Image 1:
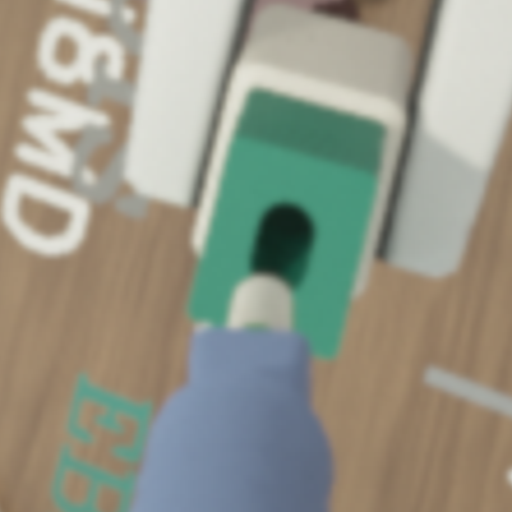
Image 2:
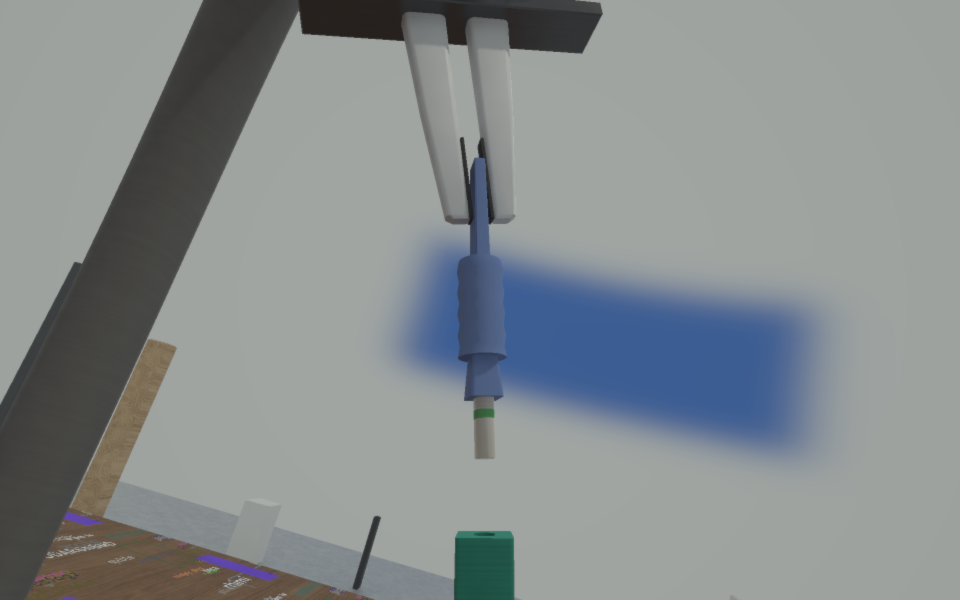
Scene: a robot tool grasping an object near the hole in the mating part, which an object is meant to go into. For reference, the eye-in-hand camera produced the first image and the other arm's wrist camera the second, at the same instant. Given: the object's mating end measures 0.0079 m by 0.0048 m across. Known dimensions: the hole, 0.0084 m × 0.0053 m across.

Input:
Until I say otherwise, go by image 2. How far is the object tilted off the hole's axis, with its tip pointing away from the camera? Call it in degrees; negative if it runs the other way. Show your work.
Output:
Tip at (485, 458)
50 mm back along its center line: (480, 279)
If it were straight, that would be at (485, 278)
The difference has a component of 0.1 px away from the camera
At about 1.2 px/mm, that's 0.1 / 1.2 = 0.1 mm
Its rear end leans asin(0.1 / 50) = 0° that way
Final answer: 0
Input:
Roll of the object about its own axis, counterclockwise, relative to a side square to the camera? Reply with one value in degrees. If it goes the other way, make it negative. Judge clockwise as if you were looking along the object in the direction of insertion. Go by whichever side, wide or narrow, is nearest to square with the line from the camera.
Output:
13
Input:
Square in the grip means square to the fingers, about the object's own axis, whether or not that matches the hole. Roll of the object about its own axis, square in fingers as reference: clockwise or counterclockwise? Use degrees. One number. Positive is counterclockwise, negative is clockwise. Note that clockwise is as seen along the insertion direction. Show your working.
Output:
Across its tip, its midline runs from (475, 459) to (494, 458)
Square in the fingers, that would run from (475, 459) to (494, 458)
So it's rolled about 0°
Final answer: 0
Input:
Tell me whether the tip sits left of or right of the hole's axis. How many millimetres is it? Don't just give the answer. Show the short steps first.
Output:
Tip at (485, 458), hole at (484, 534)
Gap along the axis ≈ 18.2 mm
Pushed straight in, it lands at (484, 534)
Its miss has a component of 0.1 px right
Scale that way ≈ 3.98 px/mm
Offset = 0.1 / 3.98 = 0.0 mm
Final answer: 0.0 mm
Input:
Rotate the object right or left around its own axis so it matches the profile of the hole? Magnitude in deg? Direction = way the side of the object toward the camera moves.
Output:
13 degrees left
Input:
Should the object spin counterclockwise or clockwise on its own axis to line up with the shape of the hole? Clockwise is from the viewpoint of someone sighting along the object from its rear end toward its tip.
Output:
clockwise
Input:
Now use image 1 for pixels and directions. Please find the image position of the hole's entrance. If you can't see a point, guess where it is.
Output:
(282, 248)
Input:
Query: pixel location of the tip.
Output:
(263, 323)
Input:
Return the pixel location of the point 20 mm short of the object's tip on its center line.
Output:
(245, 427)
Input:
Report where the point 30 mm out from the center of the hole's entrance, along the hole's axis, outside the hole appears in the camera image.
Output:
(248, 381)
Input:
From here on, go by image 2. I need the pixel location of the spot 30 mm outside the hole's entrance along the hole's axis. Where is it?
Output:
(485, 413)
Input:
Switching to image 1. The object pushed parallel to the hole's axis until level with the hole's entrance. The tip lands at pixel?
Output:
(282, 247)
